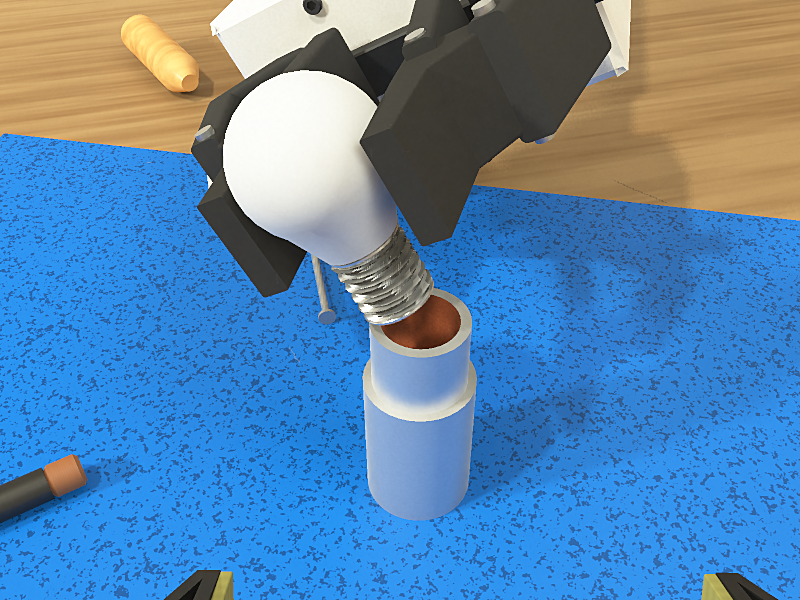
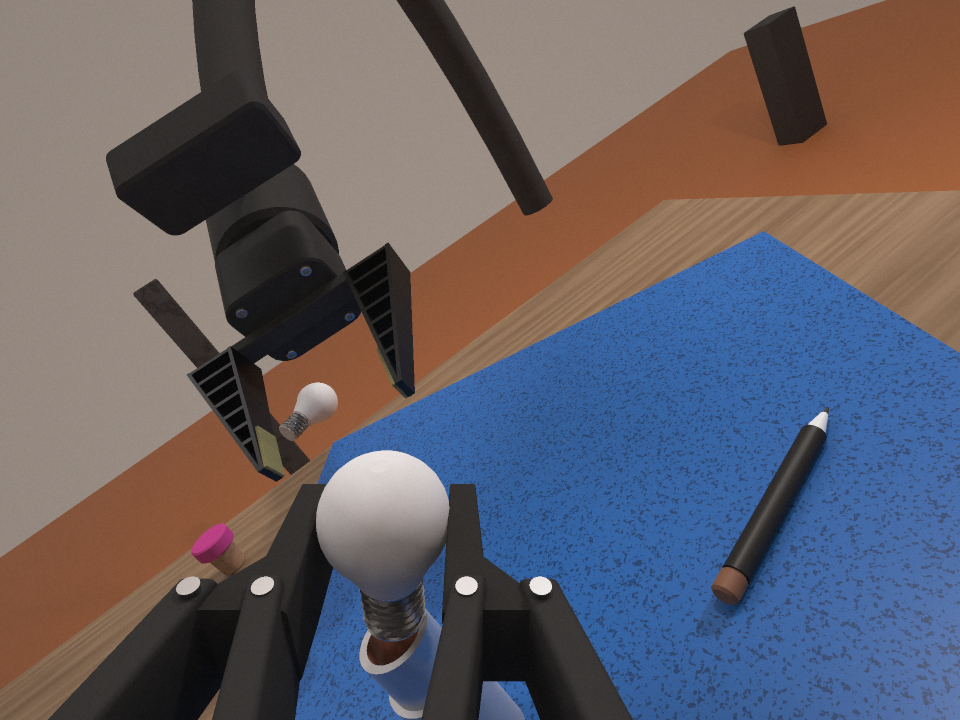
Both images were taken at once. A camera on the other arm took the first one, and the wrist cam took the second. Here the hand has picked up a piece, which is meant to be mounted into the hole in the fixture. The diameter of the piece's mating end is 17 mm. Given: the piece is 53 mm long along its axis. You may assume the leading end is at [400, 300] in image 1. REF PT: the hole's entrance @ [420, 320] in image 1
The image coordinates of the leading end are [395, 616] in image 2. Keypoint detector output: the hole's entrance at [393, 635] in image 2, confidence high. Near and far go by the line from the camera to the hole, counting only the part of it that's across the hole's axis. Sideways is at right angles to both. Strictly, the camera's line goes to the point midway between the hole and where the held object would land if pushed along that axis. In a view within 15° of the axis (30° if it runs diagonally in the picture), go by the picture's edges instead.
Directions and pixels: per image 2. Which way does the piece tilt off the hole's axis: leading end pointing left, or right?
Left
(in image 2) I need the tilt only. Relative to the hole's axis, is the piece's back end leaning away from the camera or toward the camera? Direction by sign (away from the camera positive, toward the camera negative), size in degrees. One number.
-21
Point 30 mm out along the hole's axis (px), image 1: [422, 207]
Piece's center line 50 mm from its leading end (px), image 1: [271, 99]
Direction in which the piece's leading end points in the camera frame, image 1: [0.47, 0.74, 0.48]
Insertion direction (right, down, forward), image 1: [0.00, 0.74, 0.67]
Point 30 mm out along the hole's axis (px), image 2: [330, 566]
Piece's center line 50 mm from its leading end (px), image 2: [380, 475]
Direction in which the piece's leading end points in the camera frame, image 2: [0.00, 0.87, 0.49]
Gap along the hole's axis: 5.7 mm
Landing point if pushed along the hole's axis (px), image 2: [406, 628]
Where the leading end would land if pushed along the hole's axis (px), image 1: [400, 319]
